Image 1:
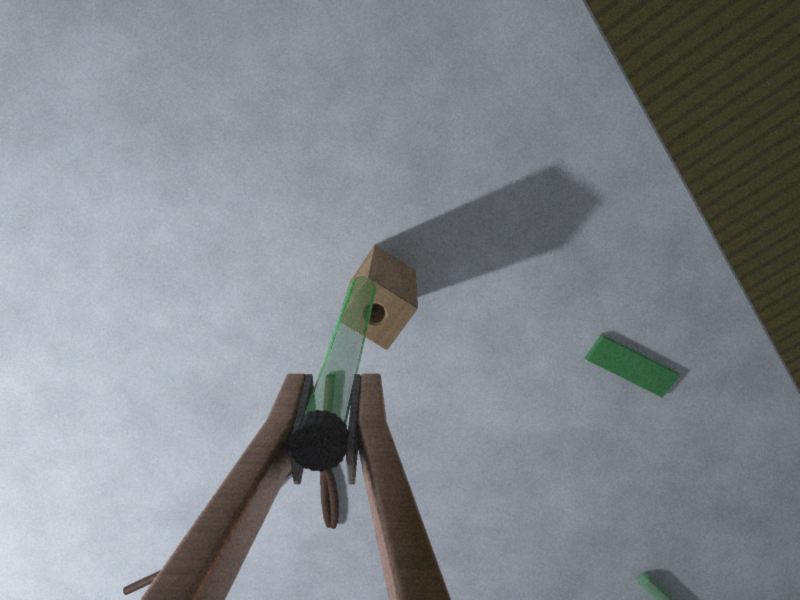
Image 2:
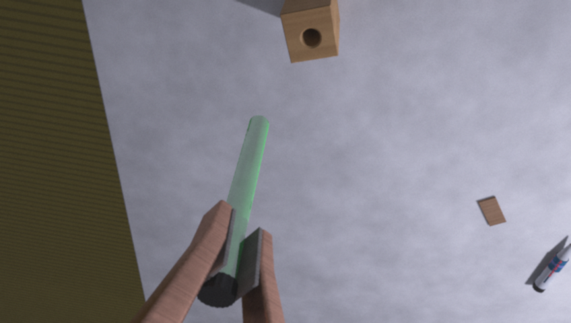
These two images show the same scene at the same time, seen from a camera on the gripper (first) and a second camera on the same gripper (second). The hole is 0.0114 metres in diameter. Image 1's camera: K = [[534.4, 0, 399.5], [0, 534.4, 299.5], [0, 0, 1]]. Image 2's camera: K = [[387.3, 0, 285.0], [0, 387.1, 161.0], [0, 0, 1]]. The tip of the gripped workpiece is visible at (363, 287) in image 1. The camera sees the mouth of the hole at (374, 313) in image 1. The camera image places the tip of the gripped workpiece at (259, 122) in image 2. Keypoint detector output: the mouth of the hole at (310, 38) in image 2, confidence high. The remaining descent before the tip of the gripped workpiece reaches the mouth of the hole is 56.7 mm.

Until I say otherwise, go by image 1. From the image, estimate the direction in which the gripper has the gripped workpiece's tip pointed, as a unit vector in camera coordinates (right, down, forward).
[0.04, -0.37, 0.93]
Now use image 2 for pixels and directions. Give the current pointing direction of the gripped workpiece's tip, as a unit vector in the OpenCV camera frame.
[0.09, -0.63, 0.77]
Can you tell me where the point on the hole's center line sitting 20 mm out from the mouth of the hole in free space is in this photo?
(308, 51)
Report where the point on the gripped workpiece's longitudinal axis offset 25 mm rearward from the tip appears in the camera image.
(252, 150)
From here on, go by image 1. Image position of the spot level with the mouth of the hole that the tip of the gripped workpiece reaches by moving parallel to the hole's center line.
(371, 251)
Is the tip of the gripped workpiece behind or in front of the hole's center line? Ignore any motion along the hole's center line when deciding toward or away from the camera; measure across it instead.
in front
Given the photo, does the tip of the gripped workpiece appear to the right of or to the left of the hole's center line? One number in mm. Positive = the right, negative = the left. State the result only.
-7.5
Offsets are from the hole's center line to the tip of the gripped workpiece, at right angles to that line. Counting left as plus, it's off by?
7.5 mm
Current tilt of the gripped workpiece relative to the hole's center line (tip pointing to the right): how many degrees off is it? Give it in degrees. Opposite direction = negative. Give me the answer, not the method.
1
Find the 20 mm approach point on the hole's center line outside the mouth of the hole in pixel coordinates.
(372, 329)
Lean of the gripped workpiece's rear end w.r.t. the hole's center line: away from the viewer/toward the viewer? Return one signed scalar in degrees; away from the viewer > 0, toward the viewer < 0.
2
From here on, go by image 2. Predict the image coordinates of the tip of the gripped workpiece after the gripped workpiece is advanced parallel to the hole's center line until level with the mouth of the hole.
(274, 74)
